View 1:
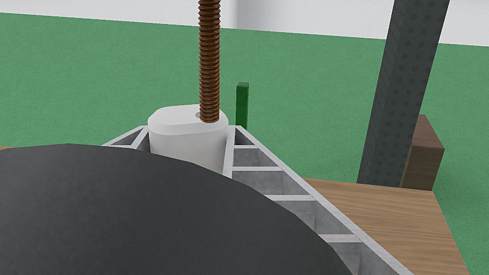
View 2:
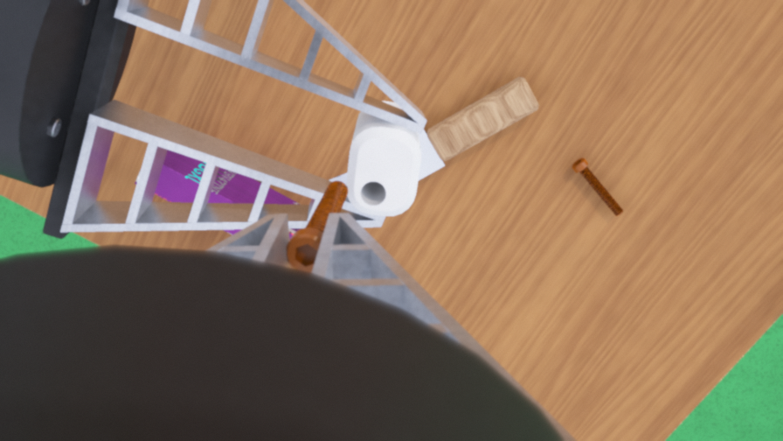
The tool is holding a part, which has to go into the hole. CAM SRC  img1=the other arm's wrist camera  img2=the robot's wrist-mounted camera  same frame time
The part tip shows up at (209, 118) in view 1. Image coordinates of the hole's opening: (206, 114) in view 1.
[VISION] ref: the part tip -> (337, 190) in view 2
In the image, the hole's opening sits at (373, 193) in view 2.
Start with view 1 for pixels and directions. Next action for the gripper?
Swing the part's back end 4° away from the camera, pivoting on its tip. Move the part 1 mm left and 10 mm away from the camera. Then guide it straight in.
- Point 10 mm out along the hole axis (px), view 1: (205, 85)
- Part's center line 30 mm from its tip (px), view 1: (209, 16)
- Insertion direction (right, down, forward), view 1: [-0.02, 0.89, 0.45]
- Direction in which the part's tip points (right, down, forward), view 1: [-0.04, 0.86, 0.51]
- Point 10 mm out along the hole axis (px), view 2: (372, 205)
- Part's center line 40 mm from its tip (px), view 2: (309, 248)
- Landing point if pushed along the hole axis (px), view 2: (338, 187)
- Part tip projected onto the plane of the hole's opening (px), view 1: (209, 127)
